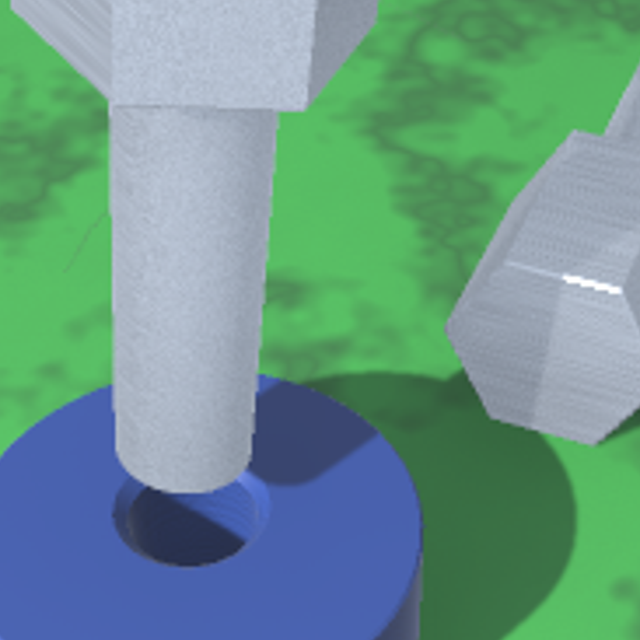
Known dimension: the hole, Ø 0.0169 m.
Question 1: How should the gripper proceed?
Swing the held item's tail end 7 degrees left, pivoting on its leading end. Then slide it straight in.
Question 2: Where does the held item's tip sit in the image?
(183, 445)
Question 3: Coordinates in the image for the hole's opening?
(191, 507)
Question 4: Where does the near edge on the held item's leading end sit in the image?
(190, 493)
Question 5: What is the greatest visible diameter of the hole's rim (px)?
131
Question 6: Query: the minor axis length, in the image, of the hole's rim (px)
96
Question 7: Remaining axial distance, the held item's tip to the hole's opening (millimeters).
10.9 mm
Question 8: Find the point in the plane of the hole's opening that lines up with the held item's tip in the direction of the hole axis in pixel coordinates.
(192, 507)
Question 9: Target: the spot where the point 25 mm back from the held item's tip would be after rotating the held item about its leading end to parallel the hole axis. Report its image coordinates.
(160, 275)
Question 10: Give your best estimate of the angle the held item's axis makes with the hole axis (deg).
7
